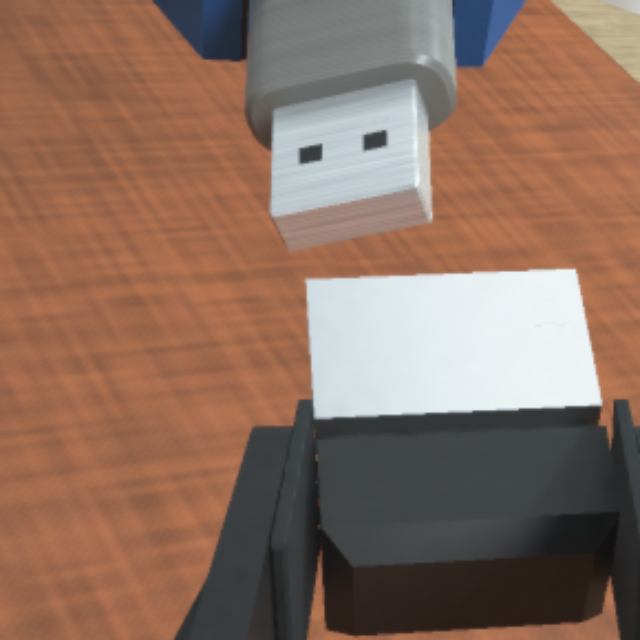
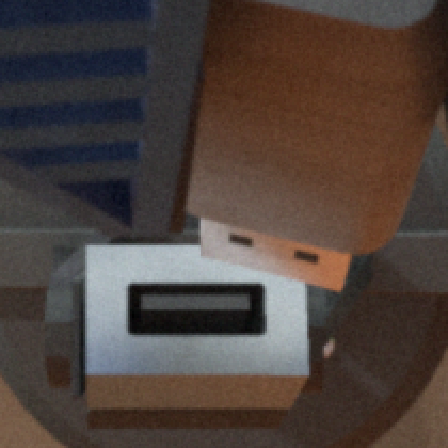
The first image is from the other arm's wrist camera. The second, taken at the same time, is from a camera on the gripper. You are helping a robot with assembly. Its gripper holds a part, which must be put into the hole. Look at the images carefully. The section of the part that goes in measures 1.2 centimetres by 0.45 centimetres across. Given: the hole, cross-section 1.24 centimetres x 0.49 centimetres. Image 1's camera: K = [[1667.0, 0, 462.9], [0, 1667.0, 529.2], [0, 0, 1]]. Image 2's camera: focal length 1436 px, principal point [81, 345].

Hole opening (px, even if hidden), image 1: [439, 331]
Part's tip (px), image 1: [351, 220]
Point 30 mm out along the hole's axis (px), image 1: [407, 74]
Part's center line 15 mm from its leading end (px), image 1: [350, 86]
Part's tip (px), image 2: [276, 250]
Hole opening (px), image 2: [196, 309]
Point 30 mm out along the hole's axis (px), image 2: [225, 181]
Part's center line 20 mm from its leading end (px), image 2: [293, 140]
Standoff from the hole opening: 10.3 mm
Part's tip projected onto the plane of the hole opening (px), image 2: [262, 288]
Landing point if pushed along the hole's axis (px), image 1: [359, 317]
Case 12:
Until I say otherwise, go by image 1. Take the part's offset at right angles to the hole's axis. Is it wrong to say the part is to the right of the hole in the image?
Yes
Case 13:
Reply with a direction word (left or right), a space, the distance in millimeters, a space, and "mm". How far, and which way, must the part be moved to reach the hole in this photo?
right 5.8 mm
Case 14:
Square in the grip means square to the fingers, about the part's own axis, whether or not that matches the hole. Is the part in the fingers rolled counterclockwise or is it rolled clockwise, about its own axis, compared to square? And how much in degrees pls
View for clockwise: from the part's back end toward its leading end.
Clockwise, 21 degrees
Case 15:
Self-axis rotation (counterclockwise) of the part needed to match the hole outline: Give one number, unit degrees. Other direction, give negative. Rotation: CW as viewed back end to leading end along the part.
+17
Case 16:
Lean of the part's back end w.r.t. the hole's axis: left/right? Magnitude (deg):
Right, 4 degrees
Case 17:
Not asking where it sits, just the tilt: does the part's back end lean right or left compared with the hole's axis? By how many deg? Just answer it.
Right, 4 degrees
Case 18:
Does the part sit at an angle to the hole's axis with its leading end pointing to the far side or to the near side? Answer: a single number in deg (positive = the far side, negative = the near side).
+3
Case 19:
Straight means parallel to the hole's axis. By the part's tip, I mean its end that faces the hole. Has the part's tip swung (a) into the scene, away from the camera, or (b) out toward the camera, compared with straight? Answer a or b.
a
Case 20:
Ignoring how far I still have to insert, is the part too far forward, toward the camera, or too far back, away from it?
It's too far forward.
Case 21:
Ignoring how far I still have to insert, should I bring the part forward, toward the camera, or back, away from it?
I should bring it back.
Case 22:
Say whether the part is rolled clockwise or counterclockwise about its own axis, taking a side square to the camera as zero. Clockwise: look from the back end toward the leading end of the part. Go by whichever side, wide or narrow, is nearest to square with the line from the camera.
Clockwise
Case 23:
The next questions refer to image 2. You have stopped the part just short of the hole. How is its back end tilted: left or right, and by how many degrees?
Left, 4°
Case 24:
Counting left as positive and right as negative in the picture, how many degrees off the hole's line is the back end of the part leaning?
4°
